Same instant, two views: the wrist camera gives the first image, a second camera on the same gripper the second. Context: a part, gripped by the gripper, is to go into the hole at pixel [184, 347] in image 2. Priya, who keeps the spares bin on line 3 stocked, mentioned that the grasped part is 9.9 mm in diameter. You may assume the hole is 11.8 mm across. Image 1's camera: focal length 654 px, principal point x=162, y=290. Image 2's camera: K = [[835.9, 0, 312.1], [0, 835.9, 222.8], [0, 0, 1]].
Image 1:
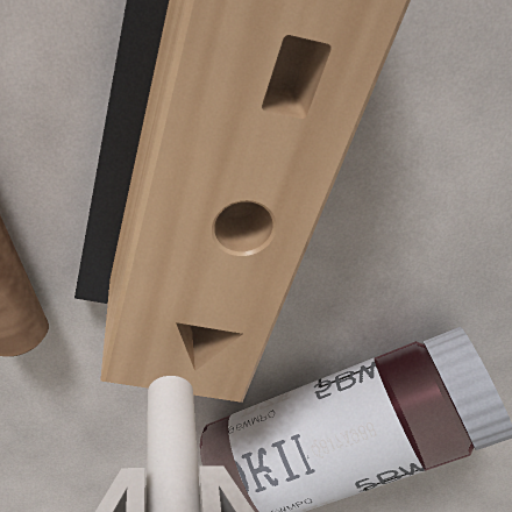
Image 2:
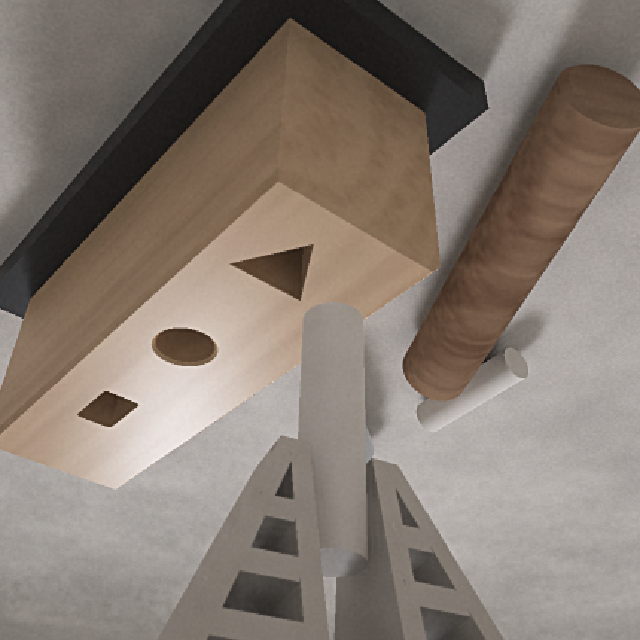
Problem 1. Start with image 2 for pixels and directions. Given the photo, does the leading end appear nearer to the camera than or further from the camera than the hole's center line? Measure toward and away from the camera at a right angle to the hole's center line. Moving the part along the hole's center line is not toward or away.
Nearer
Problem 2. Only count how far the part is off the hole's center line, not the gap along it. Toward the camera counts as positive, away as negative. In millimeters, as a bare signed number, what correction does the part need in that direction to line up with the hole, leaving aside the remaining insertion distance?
-27.5
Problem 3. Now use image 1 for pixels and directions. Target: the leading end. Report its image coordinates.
x=170, y=392
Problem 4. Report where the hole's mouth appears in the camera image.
x=243, y=229
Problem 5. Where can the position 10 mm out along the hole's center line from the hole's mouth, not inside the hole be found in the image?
x=249, y=256
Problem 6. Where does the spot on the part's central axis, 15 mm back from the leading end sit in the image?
x=171, y=446
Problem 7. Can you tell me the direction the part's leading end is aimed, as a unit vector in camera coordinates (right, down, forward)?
[-0.01, -0.60, 0.80]
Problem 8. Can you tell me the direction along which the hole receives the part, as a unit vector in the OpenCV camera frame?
[-0.01, -0.60, 0.80]
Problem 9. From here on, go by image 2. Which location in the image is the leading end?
x=333, y=320
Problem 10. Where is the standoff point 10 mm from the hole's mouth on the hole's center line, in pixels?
x=177, y=392
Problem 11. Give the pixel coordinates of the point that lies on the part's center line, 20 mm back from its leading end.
x=331, y=429
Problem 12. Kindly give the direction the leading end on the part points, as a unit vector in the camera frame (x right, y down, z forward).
[0.03, -0.73, 0.69]
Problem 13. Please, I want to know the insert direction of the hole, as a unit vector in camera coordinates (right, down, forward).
[0.03, -0.73, 0.69]
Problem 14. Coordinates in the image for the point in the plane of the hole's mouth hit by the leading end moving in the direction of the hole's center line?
x=333, y=269
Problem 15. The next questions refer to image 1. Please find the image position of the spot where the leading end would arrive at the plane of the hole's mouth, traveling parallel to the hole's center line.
x=169, y=358
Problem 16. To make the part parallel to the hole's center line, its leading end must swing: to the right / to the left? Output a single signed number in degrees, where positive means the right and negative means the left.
0.0
